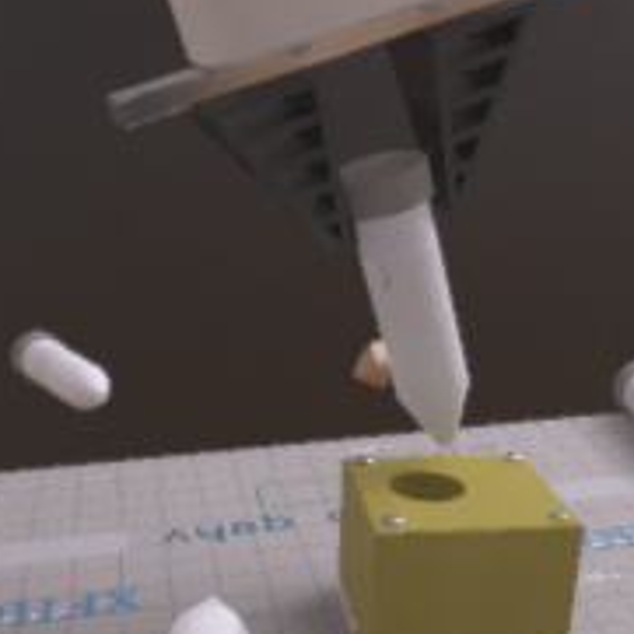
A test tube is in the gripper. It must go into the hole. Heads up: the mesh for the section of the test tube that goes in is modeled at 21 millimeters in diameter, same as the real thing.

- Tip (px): (446, 442)
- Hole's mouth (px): (427, 486)
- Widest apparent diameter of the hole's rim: 78 px
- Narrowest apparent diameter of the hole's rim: 30 px
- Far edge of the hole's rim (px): (428, 472)
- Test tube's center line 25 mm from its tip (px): (428, 369)
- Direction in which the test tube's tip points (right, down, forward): [0.22, 0.81, 0.55]
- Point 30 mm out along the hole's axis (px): (434, 386)
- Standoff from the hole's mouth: 7.6 mm
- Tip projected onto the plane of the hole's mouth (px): (444, 466)
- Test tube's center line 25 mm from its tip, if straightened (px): (452, 362)
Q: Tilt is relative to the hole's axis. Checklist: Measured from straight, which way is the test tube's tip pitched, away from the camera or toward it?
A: The tip is pitched 11° away from the camera.
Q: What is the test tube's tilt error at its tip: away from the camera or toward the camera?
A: The tip is off by 11° away from the camera.
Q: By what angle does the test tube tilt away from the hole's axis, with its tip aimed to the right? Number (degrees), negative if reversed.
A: 16
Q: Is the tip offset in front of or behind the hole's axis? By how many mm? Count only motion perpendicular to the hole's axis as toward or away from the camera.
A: Hard to tell from this view: probably between 16.0 mm behind and 28.0 mm behind. A closer look or another angle would help.
